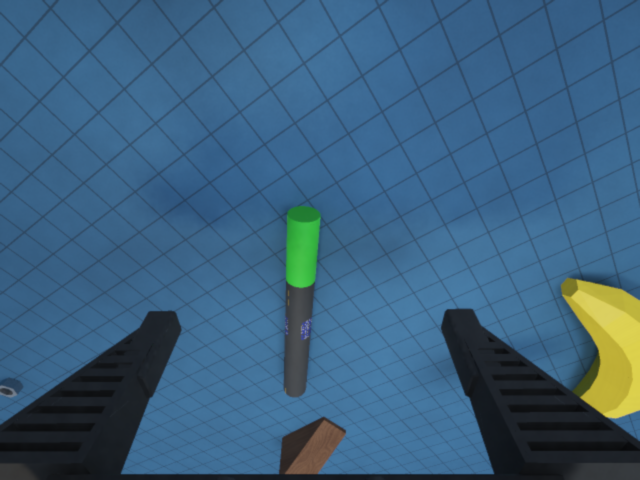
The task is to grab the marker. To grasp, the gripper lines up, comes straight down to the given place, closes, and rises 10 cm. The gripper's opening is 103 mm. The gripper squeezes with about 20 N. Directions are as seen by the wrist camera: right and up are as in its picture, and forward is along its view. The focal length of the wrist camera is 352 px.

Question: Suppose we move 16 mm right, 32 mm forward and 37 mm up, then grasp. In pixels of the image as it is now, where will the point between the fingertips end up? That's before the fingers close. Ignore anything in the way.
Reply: (345, 228)

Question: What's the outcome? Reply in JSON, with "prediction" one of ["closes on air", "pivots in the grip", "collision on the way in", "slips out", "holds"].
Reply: {"prediction": "slips out"}

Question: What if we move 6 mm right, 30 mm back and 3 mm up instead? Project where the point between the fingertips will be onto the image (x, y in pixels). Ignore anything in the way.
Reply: (325, 332)

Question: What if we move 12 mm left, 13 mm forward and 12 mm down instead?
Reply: (284, 341)
